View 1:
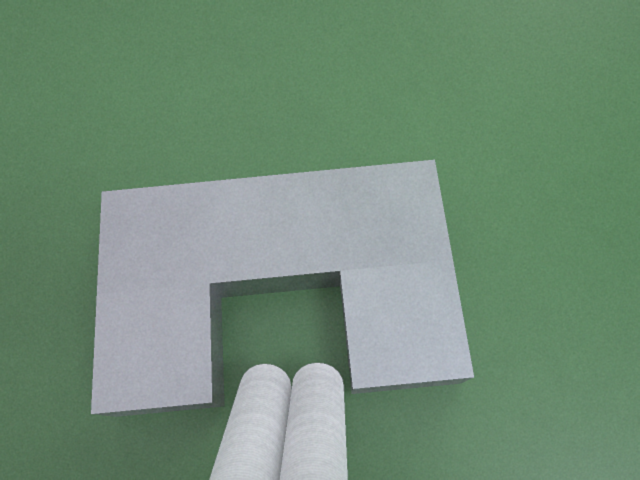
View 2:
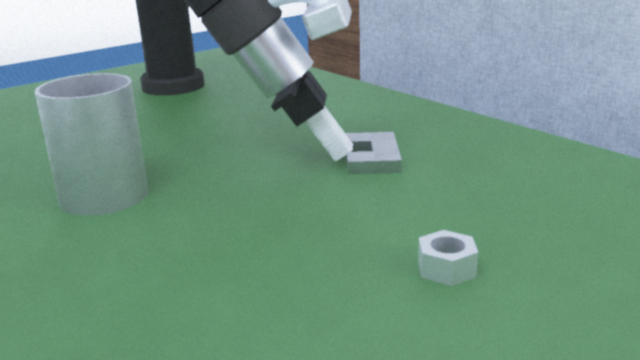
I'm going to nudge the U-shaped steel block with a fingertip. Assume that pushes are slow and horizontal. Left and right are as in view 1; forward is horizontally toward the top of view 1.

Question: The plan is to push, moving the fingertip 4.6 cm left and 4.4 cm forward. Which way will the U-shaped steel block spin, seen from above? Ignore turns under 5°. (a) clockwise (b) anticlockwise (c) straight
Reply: a

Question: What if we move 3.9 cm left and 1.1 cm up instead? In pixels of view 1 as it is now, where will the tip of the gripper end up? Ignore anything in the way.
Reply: (96, 407)
